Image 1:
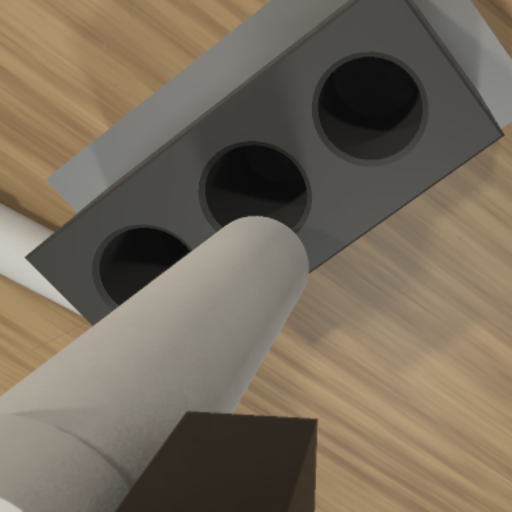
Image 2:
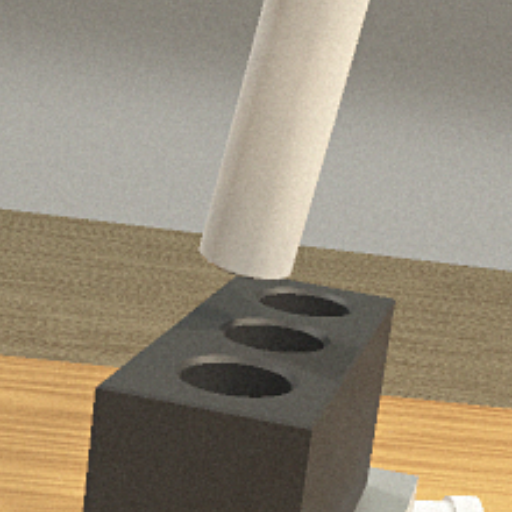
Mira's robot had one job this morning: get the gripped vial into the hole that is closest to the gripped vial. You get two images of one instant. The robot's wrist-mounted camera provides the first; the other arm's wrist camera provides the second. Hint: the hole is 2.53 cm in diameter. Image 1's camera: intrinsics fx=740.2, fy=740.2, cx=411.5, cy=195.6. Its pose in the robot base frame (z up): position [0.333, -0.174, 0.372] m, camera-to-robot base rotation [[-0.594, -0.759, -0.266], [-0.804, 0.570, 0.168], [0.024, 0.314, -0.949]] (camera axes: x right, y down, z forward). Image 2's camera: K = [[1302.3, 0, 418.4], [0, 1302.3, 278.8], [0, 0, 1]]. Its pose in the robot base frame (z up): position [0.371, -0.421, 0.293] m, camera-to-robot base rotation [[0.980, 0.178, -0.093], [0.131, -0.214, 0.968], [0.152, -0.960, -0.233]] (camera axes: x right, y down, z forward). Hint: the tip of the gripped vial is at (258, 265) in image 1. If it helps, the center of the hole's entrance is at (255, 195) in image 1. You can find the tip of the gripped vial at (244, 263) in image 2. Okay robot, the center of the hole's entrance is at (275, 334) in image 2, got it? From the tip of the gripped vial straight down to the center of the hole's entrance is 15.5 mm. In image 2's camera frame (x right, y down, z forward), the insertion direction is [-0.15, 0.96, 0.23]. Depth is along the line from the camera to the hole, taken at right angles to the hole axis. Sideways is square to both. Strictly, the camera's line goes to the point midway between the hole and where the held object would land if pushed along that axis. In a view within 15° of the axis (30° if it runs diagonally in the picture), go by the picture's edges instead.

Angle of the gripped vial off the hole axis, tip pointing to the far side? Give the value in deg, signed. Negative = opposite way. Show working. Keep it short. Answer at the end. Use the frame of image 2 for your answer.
If it were straight, the gripped vial would be seen about 76° from end-on
It's seen about 71° from end-on
Its rear end leans 76 - 71 = 5° to the near side, so its tip points to the far side
Answer: +5
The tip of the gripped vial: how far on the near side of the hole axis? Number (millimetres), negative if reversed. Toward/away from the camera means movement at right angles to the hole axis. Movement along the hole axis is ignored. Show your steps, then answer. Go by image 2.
Image 2: tip at (244, 263), hole at (275, 334)
Image 1: tip at (258, 265), hole at (255, 195)
Let g be the gap along the axis, d the offset away from image 2's camera, and s the offset to the right in image 2
s ≈ -9.9 mm
In image 2 it looks 16.9 mm out along the axis: 0.96 g + 0.29 d = 16.9
In image 1 it looks 13.8 mm out along the axis: 0.36 g + 0.92 d - 0.16 s = 13.8
Solving: g = 15.4 mm, d = 7.2 mm
Answer: -7.2
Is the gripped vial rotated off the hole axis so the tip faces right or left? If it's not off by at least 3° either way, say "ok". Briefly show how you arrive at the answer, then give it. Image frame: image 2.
Tip at (244, 263)
50 mm back along its center line: (296, 74)
If it were straight, that would be at (269, 66)
The difference has a component of 28.1 px right
At about 4.14 px/mm, that's 28.1 / 4.14 = 6.8 mm
Its rear end leans asin(6.8 / 50) = 8° that way, so its tip points left
Answer: left
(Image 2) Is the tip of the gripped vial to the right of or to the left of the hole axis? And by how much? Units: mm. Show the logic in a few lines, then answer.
Tip at (244, 263), hole at (275, 334)
Gap along the axis ≈ 15.5 mm
Pushed straight in, it lands at (237, 321)
Its miss has a component of 39.2 px left
Scale that way ≈ 3.97 px/mm
Offset = 39.2 / 3.97 = 9.9 mm
Answer: left, 9.9 mm
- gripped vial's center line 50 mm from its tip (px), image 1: (189, 343)
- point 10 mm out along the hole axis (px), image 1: (247, 209)
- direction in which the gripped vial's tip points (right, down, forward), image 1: [0.02, -0.17, 0.99]
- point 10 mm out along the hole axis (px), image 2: (280, 296)
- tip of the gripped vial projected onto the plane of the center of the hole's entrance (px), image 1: (269, 240)
